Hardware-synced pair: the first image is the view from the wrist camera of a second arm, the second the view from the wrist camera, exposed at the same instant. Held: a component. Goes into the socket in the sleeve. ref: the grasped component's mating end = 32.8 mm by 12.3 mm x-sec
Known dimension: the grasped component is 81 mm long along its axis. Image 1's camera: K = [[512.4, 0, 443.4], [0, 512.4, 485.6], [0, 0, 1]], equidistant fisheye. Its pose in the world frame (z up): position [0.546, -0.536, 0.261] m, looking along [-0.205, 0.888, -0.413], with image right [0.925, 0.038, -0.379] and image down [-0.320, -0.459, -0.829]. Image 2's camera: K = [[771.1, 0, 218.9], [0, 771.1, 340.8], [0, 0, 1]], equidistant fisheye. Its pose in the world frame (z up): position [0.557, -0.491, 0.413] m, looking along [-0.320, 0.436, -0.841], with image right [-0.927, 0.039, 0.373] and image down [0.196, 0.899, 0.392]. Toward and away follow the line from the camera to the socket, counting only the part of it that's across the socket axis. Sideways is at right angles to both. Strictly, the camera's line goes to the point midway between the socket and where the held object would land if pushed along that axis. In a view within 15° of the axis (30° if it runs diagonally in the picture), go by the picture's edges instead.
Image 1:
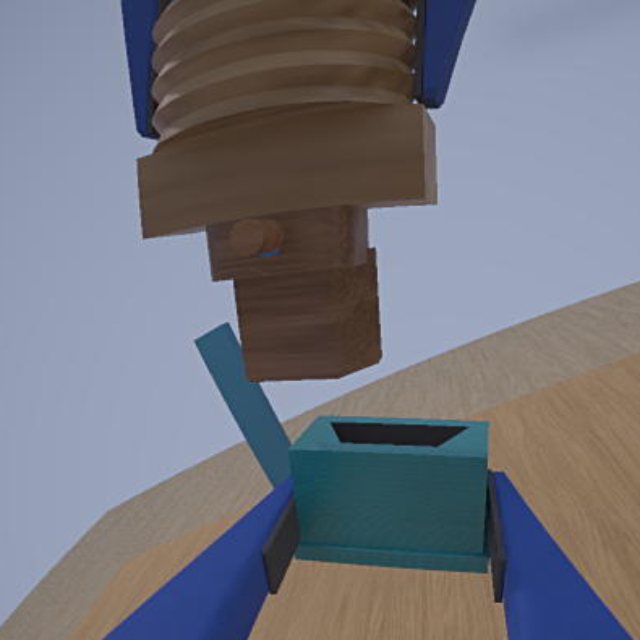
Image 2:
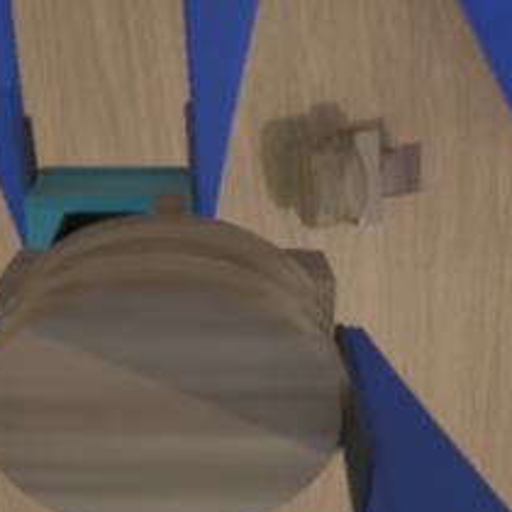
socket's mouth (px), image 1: [393, 433]
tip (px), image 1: [301, 372]
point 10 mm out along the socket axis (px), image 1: [392, 390]
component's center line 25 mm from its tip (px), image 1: [290, 255]
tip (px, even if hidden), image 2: [176, 243]
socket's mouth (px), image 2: [105, 235]
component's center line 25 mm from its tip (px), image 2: [171, 280]
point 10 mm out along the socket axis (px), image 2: [99, 248]
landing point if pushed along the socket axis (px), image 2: [180, 224]
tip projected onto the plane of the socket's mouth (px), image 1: [307, 436]

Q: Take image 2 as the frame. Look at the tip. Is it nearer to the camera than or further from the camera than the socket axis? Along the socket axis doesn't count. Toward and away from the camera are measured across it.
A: nearer

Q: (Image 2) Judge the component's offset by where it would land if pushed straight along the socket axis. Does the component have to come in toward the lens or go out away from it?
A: out

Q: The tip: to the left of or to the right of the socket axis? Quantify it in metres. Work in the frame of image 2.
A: 0.017 m right

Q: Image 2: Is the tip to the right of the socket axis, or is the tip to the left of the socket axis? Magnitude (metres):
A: 0.017 m right

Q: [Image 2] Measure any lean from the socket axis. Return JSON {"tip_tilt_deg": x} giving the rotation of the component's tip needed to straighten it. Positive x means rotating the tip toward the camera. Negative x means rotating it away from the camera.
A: {"tip_tilt_deg": 2}

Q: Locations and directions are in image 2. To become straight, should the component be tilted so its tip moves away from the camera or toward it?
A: It should be tilted so its tip moves toward the camera.

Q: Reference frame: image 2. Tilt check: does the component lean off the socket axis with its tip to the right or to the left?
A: left

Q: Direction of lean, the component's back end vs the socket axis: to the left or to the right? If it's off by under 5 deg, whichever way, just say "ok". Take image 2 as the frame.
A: ok

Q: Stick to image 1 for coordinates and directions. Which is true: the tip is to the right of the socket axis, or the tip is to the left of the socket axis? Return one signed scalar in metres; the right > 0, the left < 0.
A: -0.019
